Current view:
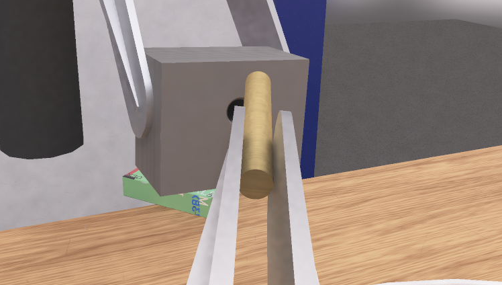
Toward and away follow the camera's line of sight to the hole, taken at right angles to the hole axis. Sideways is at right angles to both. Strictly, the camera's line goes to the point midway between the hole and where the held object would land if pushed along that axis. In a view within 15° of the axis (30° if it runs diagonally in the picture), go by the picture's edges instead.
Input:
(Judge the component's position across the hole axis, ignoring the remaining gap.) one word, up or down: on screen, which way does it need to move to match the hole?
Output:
down
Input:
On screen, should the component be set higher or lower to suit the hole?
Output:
lower
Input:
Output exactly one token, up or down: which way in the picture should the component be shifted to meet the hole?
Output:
down
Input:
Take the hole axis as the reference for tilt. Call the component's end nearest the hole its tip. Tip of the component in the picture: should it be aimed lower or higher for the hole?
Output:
lower
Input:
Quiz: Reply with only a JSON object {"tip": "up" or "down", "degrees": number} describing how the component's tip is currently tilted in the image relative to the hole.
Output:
{"tip": "up", "degrees": 23}
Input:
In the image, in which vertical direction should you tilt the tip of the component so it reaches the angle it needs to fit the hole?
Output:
Down
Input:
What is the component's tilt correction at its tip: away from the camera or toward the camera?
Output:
The tip needs 19° toward the camera.
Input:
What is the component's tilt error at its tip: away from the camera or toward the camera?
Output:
The tip is off by 19° away from the camera.
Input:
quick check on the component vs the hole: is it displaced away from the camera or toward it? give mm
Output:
toward the camera, 5 mm
